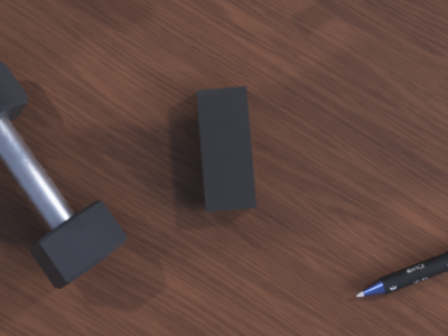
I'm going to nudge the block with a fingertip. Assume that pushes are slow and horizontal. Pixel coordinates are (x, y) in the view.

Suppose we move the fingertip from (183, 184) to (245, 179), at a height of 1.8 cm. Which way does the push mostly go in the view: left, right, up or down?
right

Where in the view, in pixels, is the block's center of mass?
(226, 148)

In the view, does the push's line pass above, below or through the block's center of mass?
Below it

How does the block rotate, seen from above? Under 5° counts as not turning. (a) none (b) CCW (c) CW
b
